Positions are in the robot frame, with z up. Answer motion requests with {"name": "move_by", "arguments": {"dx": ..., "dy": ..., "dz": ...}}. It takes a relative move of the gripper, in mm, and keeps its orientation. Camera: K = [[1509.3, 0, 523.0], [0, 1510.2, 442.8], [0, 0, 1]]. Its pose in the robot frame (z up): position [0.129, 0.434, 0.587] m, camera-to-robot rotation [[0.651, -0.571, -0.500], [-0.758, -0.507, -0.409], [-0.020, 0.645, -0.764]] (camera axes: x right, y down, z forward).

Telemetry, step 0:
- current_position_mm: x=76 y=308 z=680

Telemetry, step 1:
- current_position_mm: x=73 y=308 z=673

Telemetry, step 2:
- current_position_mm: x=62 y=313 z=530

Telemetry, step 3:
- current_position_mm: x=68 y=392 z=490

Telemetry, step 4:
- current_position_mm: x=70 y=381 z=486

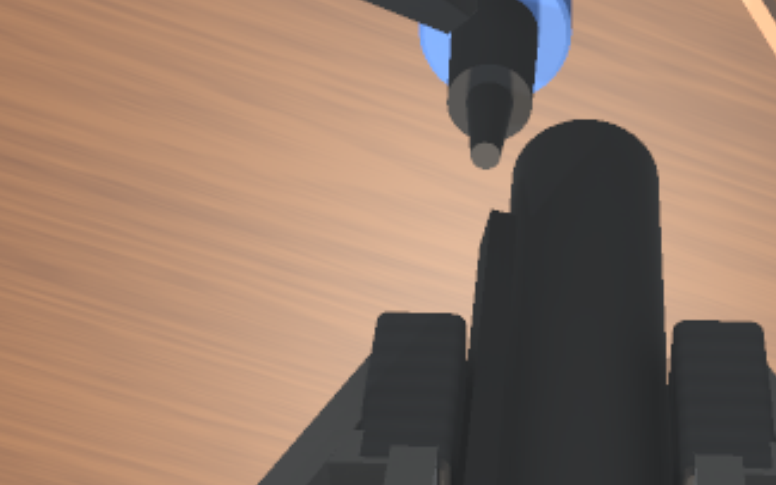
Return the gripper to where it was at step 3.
{"name": "move_by", "arguments": {"dx": -2, "dy": 11, "dz": 4}}

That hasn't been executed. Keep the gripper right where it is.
{"name": "move_by", "arguments": {"dx": 0, "dy": 0, "dz": 0}}

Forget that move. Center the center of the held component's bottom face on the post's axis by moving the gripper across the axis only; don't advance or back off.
{"name": "move_by", "arguments": {"dx": -5, "dy": 9, "dz": 0}}
